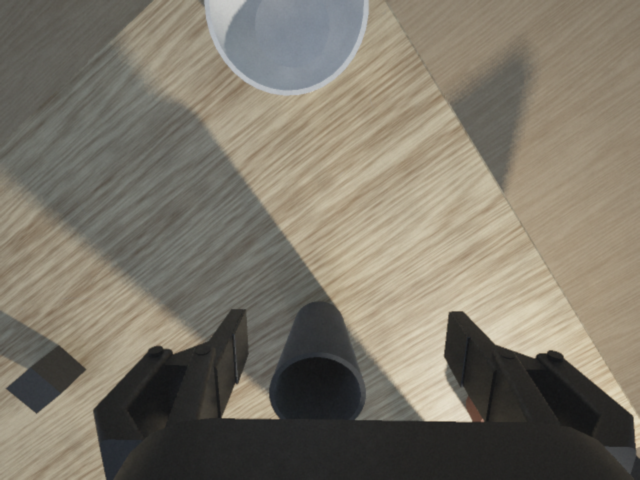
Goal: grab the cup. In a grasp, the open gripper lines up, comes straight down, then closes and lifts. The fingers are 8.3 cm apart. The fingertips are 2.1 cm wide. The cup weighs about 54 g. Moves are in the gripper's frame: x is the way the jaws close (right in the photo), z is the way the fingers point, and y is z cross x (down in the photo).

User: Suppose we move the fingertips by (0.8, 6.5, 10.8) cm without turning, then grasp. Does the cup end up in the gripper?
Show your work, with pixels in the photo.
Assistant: Open fingertips: (292, 334) and (401, 335)
Their height above the table: 5.3 cm
Way in: a finger hits the cup at (286, 361).
Answer: No
